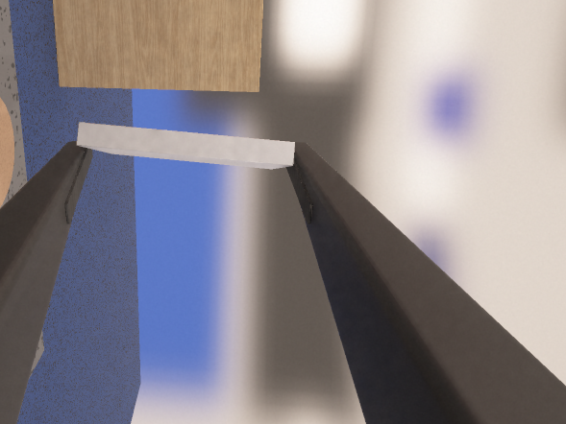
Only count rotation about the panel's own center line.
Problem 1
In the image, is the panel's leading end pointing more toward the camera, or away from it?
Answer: away

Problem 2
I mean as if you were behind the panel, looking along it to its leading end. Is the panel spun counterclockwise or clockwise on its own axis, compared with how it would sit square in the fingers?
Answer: clockwise
